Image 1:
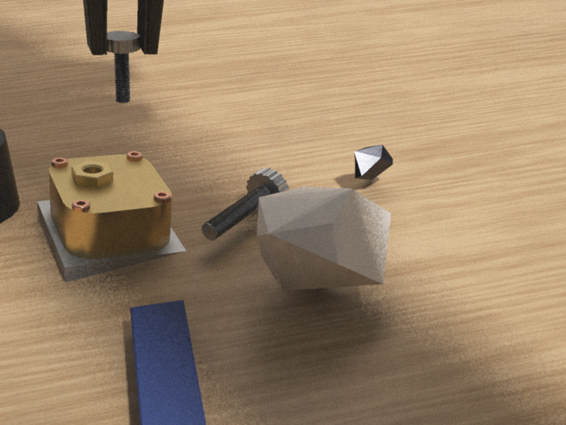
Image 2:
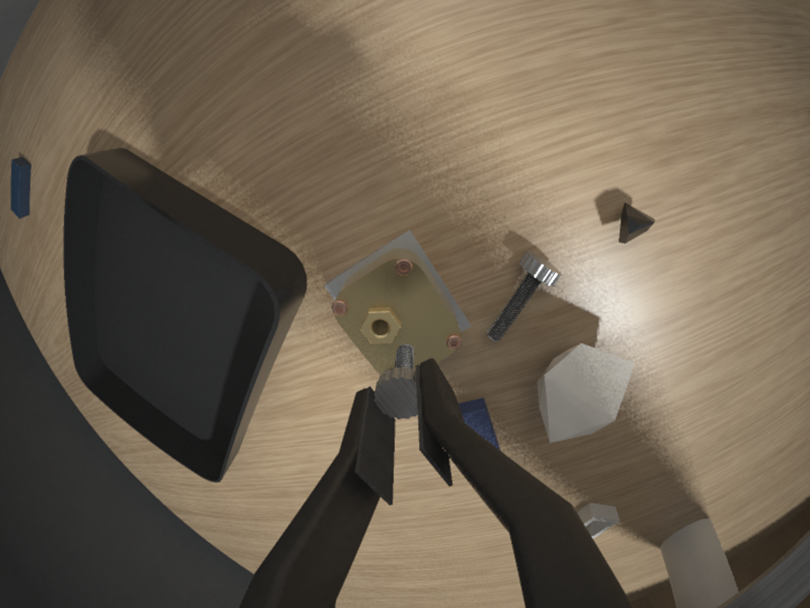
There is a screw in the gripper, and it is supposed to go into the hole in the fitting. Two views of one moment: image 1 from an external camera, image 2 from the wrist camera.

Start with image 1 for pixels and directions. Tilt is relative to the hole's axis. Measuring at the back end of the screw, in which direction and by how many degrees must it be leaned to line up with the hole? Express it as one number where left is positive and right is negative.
-2°
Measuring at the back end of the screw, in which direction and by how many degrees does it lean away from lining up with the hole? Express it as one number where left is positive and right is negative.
+2°
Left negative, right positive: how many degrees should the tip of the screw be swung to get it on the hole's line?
-2°
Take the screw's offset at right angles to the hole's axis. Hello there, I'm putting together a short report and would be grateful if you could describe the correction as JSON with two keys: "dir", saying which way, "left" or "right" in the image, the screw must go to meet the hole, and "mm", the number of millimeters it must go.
{"dir": "left", "mm": 12}
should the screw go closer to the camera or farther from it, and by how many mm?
closer to the camera, 2 mm
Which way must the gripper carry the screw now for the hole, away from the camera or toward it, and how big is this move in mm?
Toward the camera, 2 mm.
